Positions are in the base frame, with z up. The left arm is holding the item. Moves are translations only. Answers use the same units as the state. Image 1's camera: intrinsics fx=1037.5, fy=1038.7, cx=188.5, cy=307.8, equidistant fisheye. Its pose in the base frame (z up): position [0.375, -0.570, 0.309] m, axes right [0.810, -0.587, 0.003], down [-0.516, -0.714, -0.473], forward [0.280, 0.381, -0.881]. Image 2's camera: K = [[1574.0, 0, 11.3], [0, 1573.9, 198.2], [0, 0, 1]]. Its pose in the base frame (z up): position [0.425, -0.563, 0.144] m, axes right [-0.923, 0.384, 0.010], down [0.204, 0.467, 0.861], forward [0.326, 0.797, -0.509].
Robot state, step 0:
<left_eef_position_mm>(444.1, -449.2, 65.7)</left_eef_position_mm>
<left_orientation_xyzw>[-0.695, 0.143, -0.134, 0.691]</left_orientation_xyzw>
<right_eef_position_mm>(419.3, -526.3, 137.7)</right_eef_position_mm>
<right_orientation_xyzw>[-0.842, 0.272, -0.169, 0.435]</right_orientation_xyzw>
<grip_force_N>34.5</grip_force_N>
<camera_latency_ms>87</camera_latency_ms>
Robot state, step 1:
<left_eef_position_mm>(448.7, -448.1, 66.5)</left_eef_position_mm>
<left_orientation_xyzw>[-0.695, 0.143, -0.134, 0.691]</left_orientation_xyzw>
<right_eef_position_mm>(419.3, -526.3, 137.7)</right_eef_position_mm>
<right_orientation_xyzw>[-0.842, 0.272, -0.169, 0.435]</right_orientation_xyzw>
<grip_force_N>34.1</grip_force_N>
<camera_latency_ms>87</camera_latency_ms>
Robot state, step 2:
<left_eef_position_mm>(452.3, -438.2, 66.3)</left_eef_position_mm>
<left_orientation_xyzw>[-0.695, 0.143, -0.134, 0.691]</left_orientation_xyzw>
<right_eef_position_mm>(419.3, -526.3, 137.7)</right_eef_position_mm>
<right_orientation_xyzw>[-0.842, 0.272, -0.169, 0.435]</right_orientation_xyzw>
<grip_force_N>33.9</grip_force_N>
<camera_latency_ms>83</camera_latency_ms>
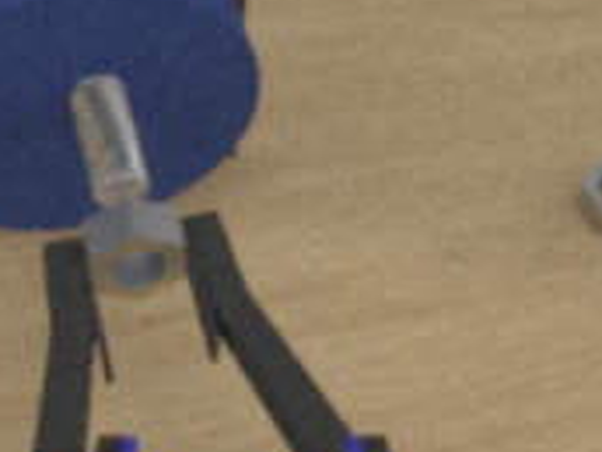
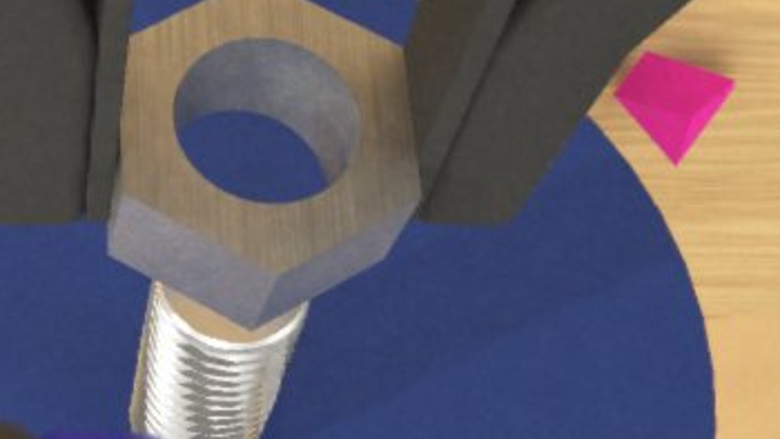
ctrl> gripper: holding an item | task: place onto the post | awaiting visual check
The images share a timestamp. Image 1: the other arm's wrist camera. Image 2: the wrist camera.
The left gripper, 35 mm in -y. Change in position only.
(0.0, -35.0, 0.0)
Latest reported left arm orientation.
[-0.695, 0.143, -0.134, 0.691]
